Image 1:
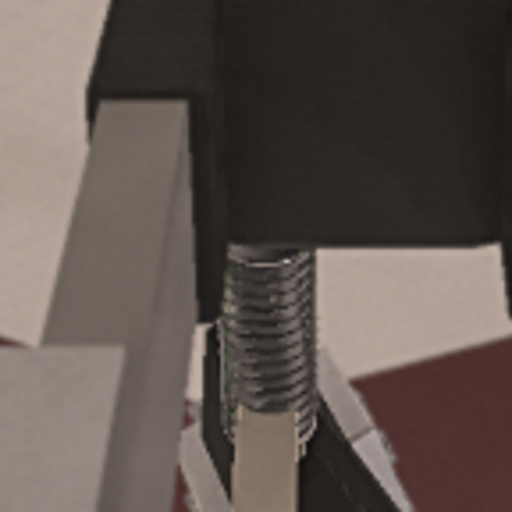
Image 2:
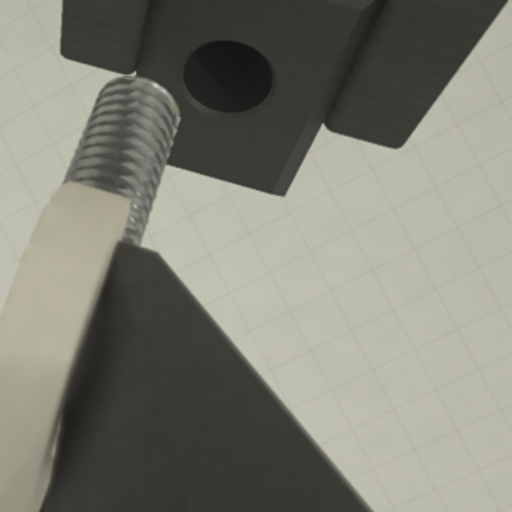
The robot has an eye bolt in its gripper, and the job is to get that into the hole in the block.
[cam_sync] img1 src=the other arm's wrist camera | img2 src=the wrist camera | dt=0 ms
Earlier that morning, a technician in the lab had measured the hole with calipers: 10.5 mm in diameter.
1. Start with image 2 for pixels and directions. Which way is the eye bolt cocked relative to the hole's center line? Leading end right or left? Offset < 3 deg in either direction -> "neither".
neither
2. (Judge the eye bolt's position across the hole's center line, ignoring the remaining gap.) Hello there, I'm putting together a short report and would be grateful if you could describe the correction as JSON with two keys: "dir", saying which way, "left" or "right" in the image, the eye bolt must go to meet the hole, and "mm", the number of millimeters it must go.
{"dir": "right", "mm": 8.7}
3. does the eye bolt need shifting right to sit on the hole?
yes
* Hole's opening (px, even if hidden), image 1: [354, 161]
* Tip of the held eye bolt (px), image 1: [266, 229]
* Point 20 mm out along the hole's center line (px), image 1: [355, 334]
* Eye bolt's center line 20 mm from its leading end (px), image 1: [269, 398]
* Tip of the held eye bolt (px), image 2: [138, 108]
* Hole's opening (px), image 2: [226, 81]
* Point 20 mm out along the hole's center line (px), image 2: [189, 211]
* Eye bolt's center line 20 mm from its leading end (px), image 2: [89, 245]
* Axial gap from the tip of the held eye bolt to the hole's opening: 7.8 mm
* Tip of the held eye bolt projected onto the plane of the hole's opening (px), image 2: [154, 62]
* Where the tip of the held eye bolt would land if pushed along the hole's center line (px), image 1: [265, 161]
